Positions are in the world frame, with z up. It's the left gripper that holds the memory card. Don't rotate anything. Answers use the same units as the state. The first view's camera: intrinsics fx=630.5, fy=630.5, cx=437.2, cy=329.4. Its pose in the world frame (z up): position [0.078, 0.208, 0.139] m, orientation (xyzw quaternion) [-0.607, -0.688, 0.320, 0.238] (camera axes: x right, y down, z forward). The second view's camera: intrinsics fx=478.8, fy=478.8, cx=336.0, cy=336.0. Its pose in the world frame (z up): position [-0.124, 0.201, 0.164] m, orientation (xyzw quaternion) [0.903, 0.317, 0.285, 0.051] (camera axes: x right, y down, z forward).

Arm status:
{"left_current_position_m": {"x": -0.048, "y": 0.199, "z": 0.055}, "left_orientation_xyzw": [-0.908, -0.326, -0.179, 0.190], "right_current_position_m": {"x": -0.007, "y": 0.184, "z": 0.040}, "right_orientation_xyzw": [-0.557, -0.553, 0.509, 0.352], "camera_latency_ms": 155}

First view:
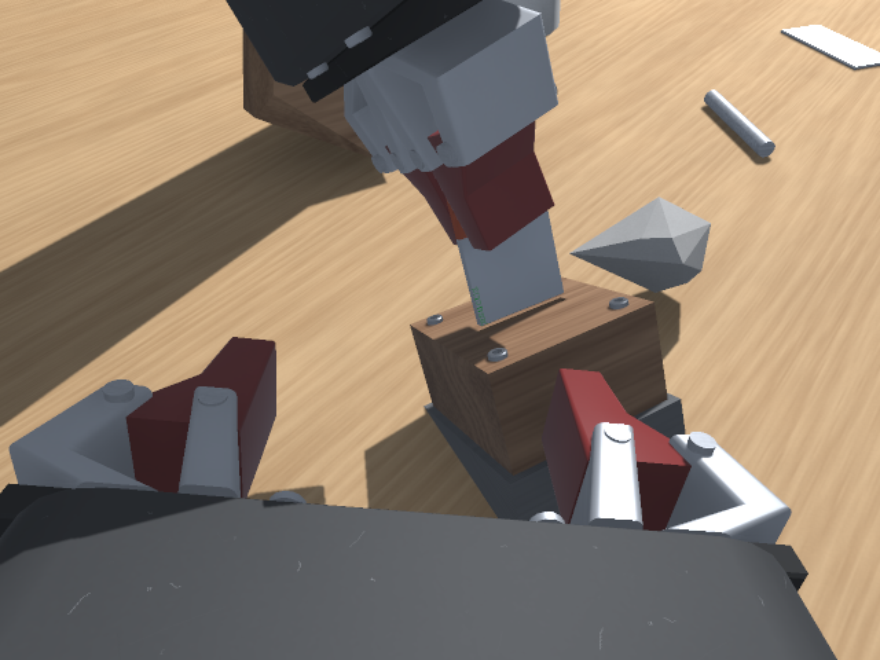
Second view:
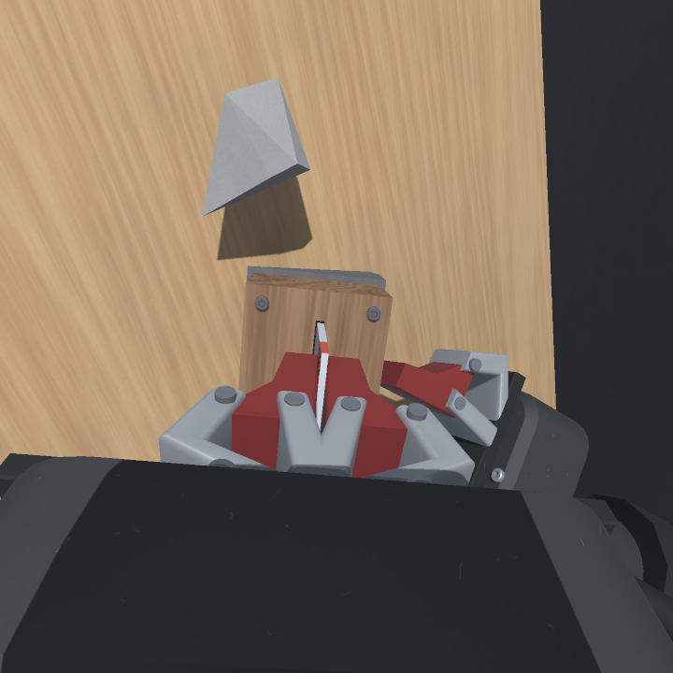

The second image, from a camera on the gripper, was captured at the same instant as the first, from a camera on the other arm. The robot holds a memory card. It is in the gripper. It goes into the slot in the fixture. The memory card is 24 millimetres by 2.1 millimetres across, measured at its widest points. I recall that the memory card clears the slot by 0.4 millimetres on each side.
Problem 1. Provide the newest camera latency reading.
155 ms
